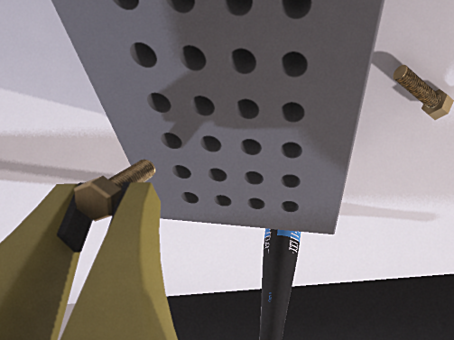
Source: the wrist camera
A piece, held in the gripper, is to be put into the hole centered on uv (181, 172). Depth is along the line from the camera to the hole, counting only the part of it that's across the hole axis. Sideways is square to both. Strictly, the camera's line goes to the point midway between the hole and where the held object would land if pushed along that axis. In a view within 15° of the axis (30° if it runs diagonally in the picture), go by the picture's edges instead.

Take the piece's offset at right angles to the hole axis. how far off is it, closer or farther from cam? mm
closer, 5.6 mm
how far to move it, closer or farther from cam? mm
farther, 5.6 mm
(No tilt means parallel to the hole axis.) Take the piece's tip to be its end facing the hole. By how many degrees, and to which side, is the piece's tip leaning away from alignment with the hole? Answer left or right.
15 degrees, right
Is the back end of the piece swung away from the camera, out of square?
No
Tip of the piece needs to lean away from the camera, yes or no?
No
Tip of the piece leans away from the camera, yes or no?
Yes
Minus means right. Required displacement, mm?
-10.3 mm
